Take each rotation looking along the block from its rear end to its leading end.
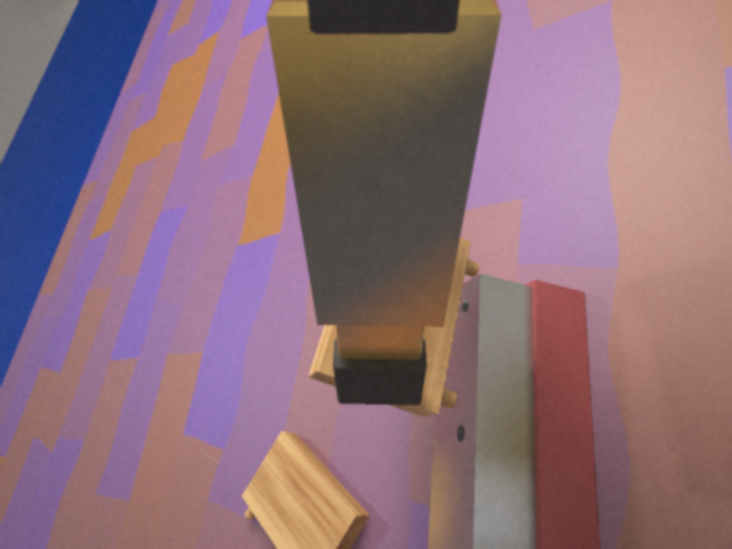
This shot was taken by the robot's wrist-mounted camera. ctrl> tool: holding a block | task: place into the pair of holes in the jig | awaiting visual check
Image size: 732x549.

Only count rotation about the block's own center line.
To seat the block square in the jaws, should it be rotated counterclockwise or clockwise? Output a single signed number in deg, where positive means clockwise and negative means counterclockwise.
-17
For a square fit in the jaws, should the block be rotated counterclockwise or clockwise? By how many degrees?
Counterclockwise, 17°
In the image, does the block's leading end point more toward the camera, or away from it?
Away
